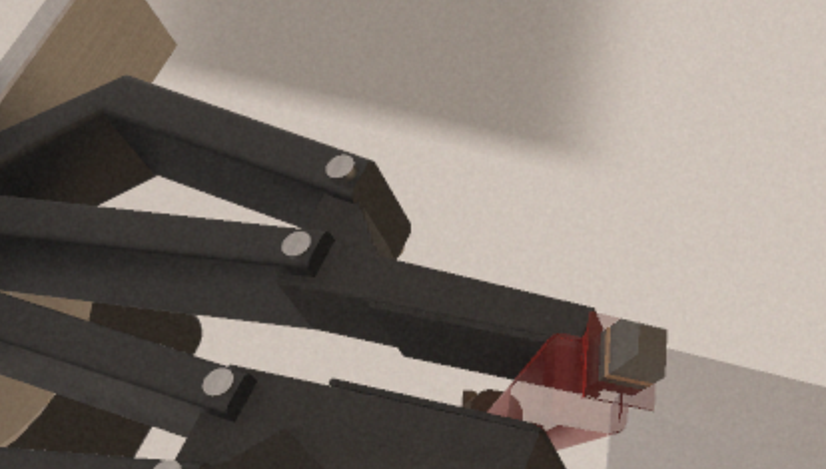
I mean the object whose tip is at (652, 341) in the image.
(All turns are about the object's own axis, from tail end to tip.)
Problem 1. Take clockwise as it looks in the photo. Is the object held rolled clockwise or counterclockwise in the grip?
counterclockwise
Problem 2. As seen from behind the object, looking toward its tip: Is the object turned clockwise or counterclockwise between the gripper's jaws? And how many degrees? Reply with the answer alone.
clockwise, 19 degrees
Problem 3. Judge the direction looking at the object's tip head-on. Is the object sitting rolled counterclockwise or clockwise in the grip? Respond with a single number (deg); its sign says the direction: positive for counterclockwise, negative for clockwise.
19
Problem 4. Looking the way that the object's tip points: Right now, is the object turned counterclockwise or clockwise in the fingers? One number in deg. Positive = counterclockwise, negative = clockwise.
-19
